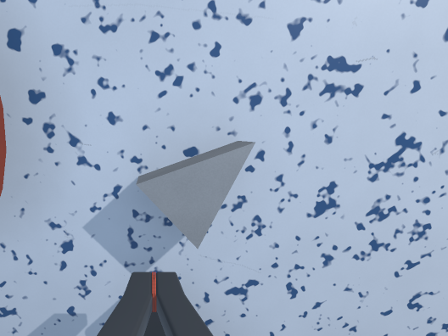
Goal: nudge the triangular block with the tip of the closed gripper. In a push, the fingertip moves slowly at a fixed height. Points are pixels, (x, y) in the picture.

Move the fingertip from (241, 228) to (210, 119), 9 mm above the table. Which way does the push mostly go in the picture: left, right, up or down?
up

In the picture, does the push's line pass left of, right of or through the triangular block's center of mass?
Right of it

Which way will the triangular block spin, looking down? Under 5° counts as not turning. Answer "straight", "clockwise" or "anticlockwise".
anticlockwise
